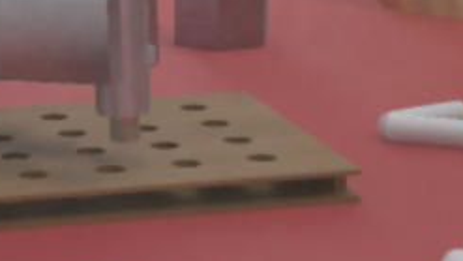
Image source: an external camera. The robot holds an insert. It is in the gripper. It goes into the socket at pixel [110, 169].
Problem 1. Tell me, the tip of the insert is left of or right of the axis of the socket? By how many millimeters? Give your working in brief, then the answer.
Leading end at (124,139), socket at (110,169)
Gap along the axis ≈ 5.3 mm
Pushed straight in, it lands at (125,162)
Its miss has a component of 14.3 px right
Scale that way ≈ 4.48 px/mm
Offset = 14.3 / 4.48 = 3.2 mm
Answer: 3.2 mm right
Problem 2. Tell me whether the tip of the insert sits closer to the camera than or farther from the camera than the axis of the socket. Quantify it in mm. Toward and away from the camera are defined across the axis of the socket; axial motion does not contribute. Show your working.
Leading end at (124,139), socket at (110,169)
Gap along the axis ≈ 5.3 mm
Pushed straight in, it lands at (125,162)
Its miss has a component of 6.6 px farther from the camera
Scale that way ≈ 1.13 px/mm
Offset = 6.6 / 1.13 = 5.8 mm
Answer: 5.8 mm farther
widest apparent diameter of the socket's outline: 31 px
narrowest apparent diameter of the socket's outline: 8 px
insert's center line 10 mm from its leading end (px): (122,95)
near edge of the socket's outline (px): (110,173)
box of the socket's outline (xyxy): [95, 165, 126, 173]
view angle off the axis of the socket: 75°
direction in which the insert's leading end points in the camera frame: [0.05, 0.99, 0.12]
